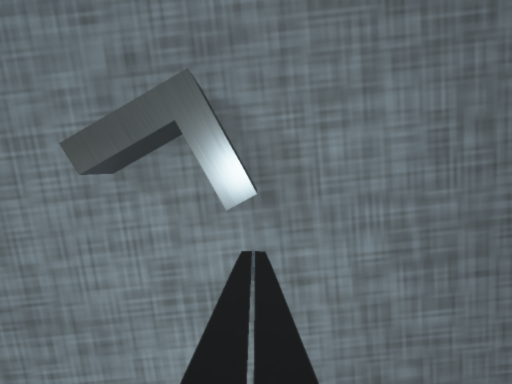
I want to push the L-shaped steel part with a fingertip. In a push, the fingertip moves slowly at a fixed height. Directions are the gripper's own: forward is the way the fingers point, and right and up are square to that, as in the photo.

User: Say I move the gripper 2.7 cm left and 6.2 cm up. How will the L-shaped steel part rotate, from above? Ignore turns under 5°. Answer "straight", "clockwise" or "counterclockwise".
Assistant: counterclockwise

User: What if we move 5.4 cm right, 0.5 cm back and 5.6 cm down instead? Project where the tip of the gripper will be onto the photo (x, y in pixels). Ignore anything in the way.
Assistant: (325, 334)

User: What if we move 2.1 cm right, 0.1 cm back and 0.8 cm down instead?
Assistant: (282, 268)
